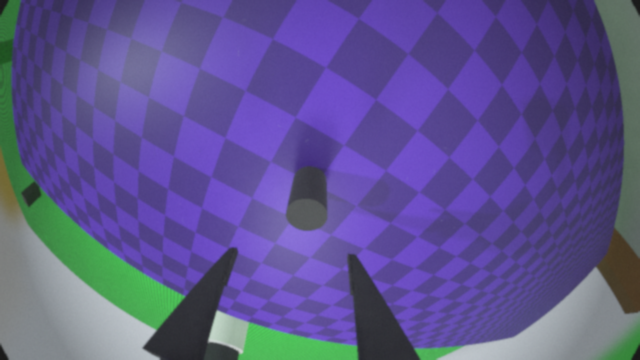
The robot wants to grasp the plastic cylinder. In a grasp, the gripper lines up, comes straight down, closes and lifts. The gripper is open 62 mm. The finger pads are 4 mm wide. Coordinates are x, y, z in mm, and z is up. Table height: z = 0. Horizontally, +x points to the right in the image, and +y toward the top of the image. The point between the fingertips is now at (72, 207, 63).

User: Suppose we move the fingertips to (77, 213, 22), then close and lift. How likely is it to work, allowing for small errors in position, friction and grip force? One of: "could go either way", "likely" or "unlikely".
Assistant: likely

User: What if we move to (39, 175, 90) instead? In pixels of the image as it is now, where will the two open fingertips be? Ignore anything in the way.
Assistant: (194, 306) and (288, 321)

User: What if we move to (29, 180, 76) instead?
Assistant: (185, 283) and (273, 297)

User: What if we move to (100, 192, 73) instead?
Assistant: (285, 282) and (392, 282)

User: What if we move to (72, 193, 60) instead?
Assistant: (244, 260) and (344, 266)

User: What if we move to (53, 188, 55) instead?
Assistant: (222, 257) and (313, 265)

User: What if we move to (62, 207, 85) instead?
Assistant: (210, 278) and (329, 289)

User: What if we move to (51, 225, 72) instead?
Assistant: (188, 235) and (305, 246)
